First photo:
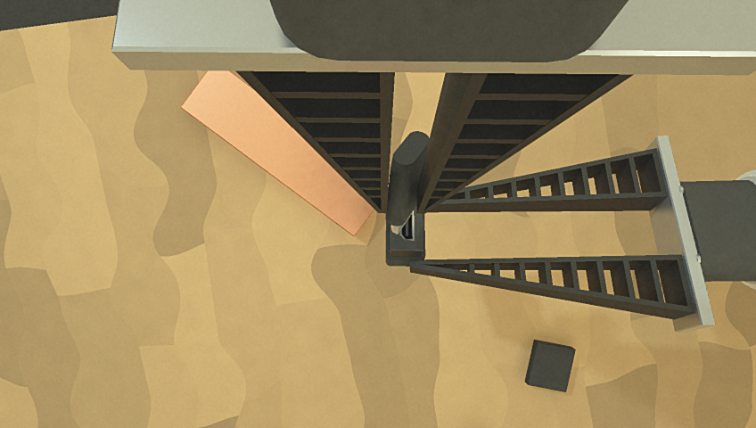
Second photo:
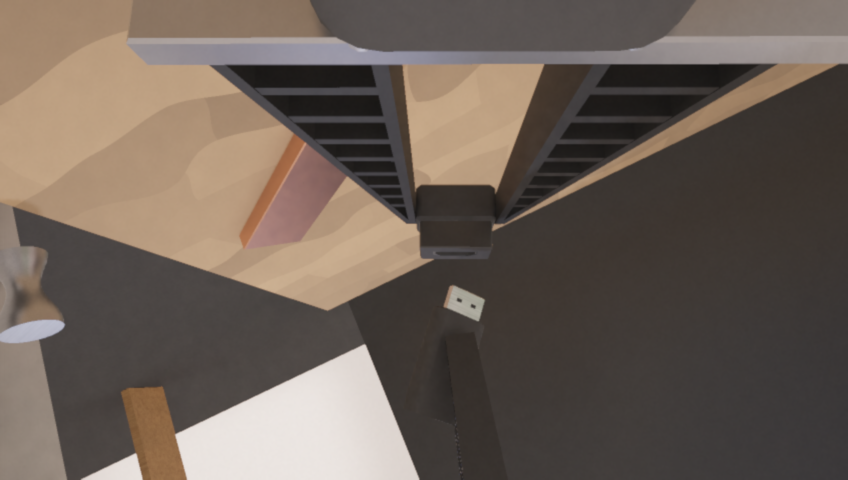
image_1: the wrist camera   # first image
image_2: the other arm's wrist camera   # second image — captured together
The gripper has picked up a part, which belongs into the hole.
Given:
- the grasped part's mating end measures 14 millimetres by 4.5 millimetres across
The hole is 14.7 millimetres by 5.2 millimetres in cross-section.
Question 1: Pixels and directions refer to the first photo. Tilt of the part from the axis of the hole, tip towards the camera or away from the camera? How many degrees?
17.2 degrees towards

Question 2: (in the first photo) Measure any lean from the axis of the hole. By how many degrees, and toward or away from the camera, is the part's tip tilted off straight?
17.2 degrees, toward the camera.

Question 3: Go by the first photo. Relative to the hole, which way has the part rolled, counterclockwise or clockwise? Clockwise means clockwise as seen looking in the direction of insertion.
clockwise

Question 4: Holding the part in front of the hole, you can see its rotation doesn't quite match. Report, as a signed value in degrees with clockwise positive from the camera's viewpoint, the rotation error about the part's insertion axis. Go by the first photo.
+29.3 degrees

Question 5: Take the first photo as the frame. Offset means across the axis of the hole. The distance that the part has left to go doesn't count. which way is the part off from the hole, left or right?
left

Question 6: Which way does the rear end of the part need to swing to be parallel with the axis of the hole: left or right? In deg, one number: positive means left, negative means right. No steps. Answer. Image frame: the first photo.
0.2

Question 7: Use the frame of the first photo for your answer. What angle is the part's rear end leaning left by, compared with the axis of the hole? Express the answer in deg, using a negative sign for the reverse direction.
-0.2

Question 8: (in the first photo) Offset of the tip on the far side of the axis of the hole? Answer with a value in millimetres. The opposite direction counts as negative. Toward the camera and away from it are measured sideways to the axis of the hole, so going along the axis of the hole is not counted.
-5

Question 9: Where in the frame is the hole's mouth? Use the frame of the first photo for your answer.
[406, 224]

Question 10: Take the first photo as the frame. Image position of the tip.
[400, 222]

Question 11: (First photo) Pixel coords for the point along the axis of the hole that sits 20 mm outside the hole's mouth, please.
[409, 208]

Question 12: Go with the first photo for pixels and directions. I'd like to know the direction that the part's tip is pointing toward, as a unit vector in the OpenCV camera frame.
[-0.05, 0.62, 0.78]

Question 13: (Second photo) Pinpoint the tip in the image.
[466, 292]

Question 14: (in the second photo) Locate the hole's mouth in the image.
[455, 253]

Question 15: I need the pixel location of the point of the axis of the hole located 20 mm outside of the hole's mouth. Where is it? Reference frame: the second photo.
[455, 307]

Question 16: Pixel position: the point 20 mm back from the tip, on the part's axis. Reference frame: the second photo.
[450, 345]

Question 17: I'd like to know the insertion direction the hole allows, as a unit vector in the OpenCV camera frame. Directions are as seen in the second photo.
[0.01, -0.96, 0.28]

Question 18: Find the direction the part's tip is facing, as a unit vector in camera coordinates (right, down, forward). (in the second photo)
[0.30, -0.90, 0.31]

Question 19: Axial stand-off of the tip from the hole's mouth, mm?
14 mm

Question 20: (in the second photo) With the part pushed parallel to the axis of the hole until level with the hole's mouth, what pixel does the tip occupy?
[465, 256]

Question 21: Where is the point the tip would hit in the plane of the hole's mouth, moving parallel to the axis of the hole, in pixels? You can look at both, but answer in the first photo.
[399, 232]
